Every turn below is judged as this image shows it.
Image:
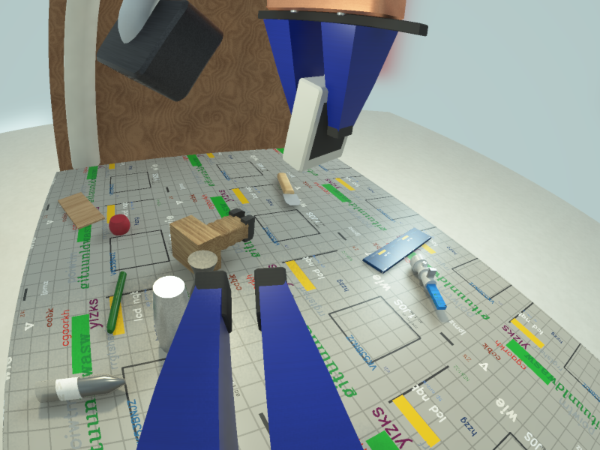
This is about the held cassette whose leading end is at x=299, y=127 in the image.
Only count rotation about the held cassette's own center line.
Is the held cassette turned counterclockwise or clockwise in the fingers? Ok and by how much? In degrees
12 degrees clockwise
